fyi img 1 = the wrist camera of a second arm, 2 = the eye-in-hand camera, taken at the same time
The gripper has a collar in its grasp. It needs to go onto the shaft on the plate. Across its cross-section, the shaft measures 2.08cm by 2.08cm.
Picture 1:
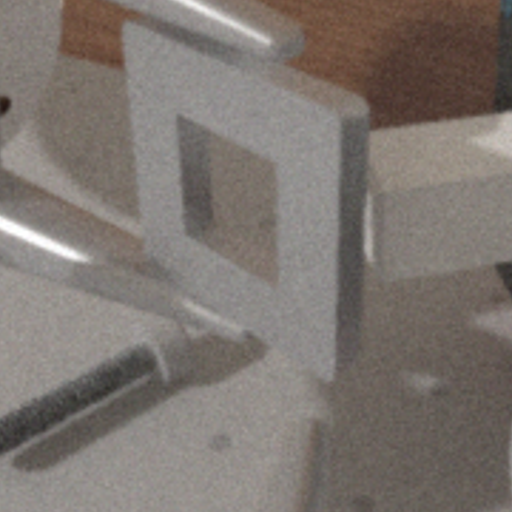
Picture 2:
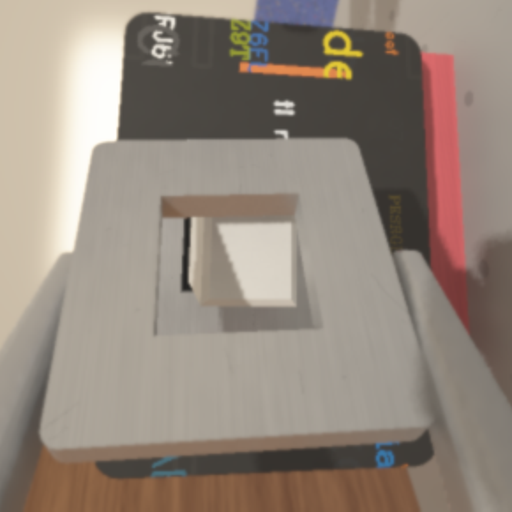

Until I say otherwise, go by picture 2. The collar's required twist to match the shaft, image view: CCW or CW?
CW
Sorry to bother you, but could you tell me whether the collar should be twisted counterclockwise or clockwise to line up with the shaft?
Clockwise
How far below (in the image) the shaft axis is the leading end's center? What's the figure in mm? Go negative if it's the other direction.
2.4
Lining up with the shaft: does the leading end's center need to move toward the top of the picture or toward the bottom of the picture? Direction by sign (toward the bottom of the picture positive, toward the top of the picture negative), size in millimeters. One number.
-2.4
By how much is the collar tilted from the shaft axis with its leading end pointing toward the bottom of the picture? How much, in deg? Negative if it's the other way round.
35
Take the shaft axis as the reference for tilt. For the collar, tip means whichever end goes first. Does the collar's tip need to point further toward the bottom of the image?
No
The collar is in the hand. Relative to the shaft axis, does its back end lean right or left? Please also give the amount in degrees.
Left, 4°
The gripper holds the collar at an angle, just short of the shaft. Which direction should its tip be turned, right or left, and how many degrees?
Left, 4 degrees
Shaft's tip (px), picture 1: (361, 208)
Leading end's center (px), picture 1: (256, 187)
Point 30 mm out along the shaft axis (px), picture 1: (201, 233)
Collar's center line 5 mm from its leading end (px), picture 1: (235, 197)
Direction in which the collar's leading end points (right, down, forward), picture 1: [0.62, -0.35, 0.70]
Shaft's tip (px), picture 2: (251, 256)
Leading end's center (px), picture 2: (232, 277)
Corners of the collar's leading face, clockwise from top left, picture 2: (97, 163), (349, 160), (427, 440), (46, 465)
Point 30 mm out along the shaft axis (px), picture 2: (282, 268)
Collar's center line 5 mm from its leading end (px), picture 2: (234, 262)
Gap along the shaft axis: 19.1 mm
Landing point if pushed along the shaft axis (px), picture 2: (220, 268)
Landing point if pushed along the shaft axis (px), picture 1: (358, 172)
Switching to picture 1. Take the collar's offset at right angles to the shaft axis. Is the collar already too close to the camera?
Yes
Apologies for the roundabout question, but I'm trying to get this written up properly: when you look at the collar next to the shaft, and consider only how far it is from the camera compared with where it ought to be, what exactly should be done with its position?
Move it farther from the camera
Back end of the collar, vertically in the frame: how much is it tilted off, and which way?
15°, down
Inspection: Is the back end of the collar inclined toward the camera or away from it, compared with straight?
The back end is inclined 32° toward the camera.
